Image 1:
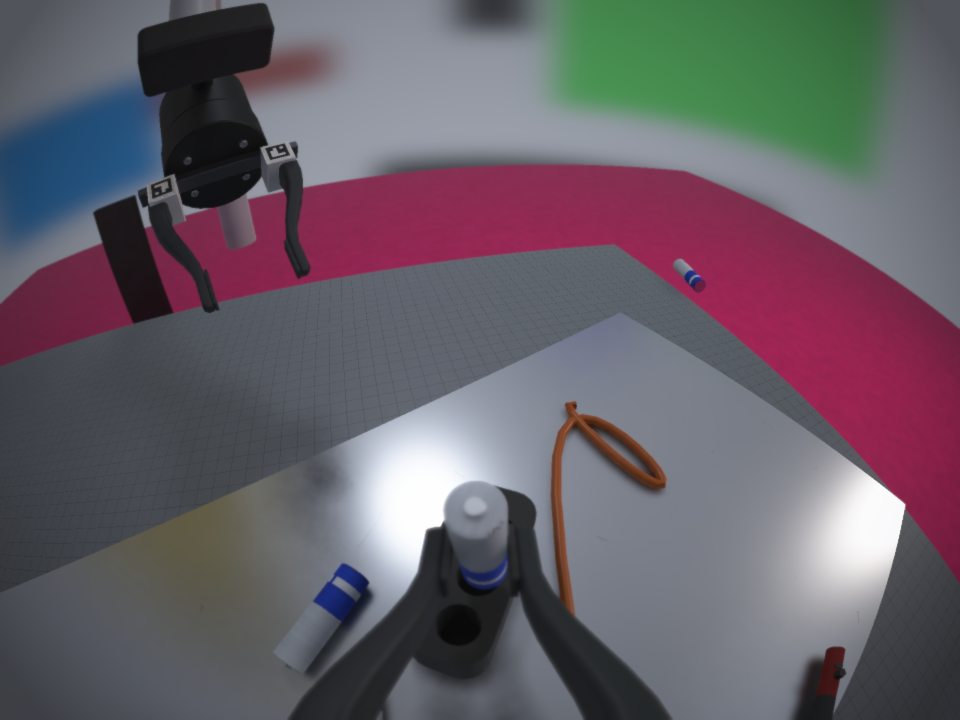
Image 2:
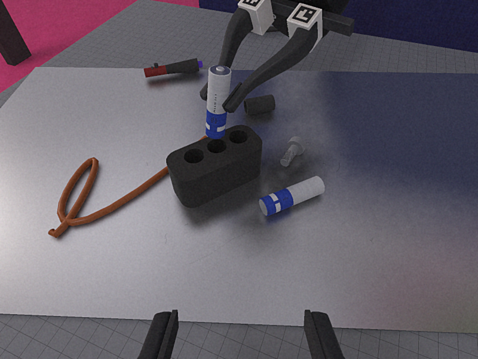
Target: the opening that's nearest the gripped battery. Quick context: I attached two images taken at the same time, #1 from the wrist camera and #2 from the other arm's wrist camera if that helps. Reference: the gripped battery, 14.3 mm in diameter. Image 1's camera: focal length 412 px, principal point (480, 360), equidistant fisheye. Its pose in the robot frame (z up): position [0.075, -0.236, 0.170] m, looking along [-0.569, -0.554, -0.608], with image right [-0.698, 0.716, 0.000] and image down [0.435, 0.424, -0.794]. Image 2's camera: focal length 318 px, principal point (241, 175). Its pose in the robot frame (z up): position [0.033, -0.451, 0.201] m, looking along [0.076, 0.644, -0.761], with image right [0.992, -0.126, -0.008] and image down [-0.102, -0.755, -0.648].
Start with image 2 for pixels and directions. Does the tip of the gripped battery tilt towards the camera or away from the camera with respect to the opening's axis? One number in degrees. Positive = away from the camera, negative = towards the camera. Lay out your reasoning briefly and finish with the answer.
If it were straight, the gripped battery would be seen about 48° from end-on
It's seen about 52° from end-on
Its tail end leans 52 - 48 = 4° away from the camera, so its tip points towards the camera
So: -4
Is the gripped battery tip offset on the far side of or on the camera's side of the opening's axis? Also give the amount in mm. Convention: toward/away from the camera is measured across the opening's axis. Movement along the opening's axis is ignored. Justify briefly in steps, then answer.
Image 2: tip at (215, 133), opening at (216, 146)
Image 1: tip at (484, 568), opening at (478, 576)
Let g be the gap along the axis, d the offset away from image 2's camera, and s the offset to the right in image 2
s ≈ -0.3 mm
In image 2 it looks 9.5 mm out along the axis: 0.72 g + 0.7 d = 9.5
In image 1 it looks 2.5 mm out along the axis: 0.38 g - 0.66 d - 0.65 s = 2.5
Solving: g = 10.6 mm, d = 2.6 mm
So: Far side, 2.6 mm
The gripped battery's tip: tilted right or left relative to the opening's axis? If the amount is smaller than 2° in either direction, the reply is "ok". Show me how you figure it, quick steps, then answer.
Tip at (215, 133)
50 mm back along its center line: (220, 70)
If it were straight, that would be at (209, 72)
The difference has a component of 10.9 px right
At about 1.61 px/mm, that's 10.9 / 1.61 = 6.8 mm
Its tail end leans asin(6.8 / 50) = 8° that way, so its tip points left
So: Left
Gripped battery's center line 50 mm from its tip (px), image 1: (474, 508)
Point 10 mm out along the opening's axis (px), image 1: (478, 565)
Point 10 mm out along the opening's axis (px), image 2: (215, 136)
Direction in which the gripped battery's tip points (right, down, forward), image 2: [-0.12, 0.70, 0.70]
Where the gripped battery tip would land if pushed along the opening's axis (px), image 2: (216, 143)
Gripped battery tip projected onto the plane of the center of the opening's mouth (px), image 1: (484, 580)
